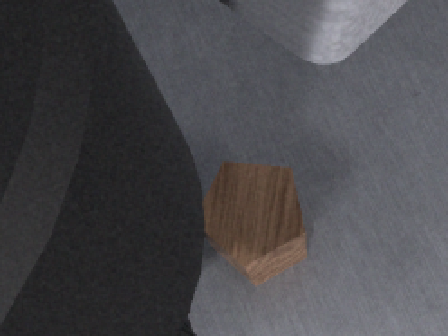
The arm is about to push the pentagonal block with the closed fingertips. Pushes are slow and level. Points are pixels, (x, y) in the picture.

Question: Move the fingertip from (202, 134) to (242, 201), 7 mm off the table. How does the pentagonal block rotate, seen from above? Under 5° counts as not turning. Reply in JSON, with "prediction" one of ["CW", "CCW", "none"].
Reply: {"prediction": "none"}
